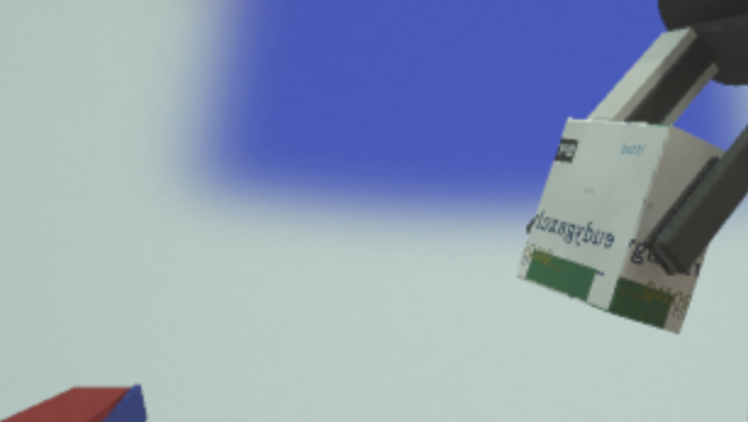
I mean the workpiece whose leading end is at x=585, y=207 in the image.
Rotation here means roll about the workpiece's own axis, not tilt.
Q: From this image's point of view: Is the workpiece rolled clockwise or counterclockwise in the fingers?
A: Clockwise
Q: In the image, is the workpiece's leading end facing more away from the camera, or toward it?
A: Toward
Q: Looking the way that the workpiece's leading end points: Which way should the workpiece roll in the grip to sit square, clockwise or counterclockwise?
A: Clockwise
